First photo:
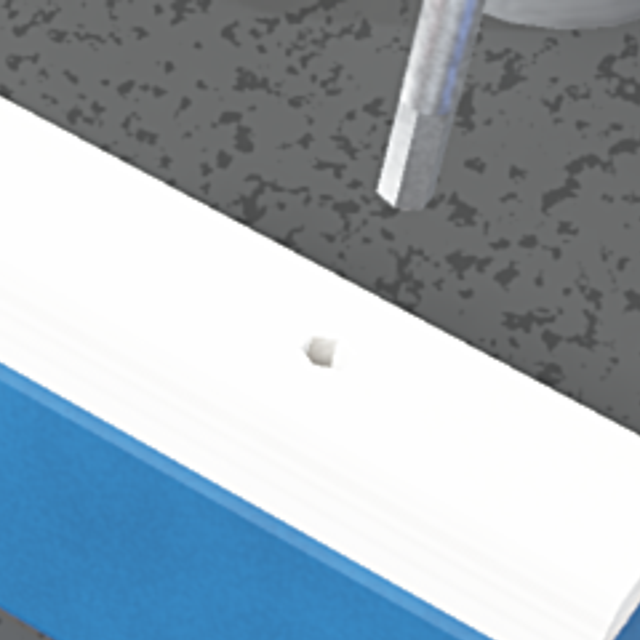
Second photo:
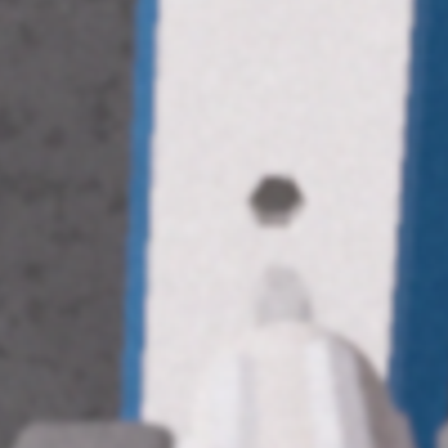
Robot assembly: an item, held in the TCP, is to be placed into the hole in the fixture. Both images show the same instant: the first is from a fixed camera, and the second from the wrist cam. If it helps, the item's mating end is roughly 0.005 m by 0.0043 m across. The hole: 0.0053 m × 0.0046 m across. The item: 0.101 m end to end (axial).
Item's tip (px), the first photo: (404, 196)
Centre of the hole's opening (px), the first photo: (327, 350)
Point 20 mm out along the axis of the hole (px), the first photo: (379, 178)
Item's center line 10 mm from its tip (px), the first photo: (429, 98)
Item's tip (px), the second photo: (280, 292)
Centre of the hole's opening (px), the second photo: (277, 202)
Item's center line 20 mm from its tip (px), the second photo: (285, 350)
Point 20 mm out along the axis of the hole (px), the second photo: (280, 262)
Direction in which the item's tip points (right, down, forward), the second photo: [0.00, -0.27, 0.96]
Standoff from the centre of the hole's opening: 19.4 mm
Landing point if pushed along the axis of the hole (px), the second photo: (278, 233)
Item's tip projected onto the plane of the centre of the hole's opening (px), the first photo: (352, 362)

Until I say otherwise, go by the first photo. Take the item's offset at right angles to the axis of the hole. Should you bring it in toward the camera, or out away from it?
Out away from it

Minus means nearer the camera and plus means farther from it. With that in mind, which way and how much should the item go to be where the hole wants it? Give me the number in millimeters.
+0.6 mm

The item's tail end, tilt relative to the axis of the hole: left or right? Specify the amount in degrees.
3 deg left

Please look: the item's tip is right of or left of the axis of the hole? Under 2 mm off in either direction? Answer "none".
Right

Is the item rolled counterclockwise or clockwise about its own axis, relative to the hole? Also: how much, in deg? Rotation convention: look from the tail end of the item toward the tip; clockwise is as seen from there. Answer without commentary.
4 deg counterclockwise
